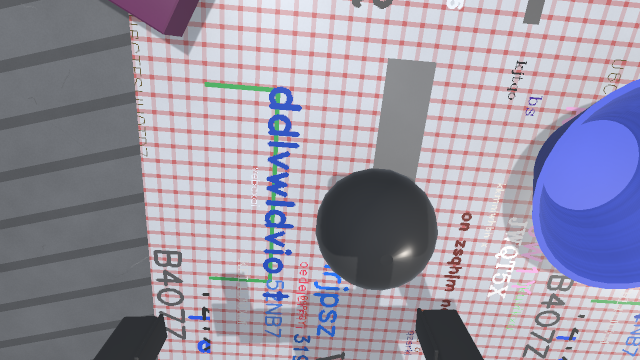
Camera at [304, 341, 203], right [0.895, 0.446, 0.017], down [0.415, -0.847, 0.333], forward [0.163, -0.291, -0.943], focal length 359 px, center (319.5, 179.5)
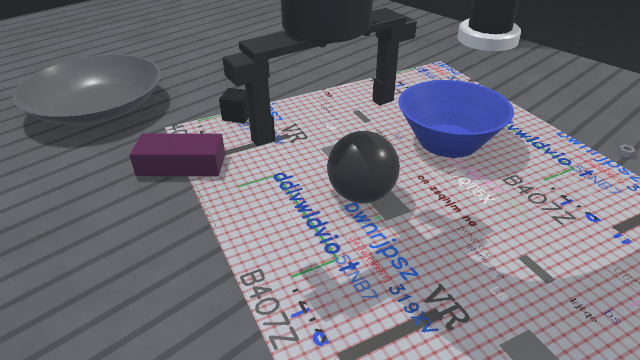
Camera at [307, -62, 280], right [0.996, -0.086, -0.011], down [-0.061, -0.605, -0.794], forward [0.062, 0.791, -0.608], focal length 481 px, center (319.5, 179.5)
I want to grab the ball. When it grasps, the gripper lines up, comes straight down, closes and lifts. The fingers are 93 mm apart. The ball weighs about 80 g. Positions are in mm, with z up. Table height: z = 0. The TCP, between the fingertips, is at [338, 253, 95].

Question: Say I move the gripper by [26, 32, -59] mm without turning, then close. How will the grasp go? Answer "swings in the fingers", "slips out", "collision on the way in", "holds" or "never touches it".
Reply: holds

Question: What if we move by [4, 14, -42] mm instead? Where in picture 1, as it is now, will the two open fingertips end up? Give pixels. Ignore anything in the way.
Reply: [217, 242] and [413, 238]

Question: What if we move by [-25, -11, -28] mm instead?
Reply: [127, 279] and [338, 274]

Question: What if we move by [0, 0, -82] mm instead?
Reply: [219, 225] and [378, 222]

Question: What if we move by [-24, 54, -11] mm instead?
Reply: [160, 162] and [430, 157]

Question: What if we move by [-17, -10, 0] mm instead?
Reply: [113, 329] and [363, 323]

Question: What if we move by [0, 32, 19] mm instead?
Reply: [175, 292] and [490, 286]
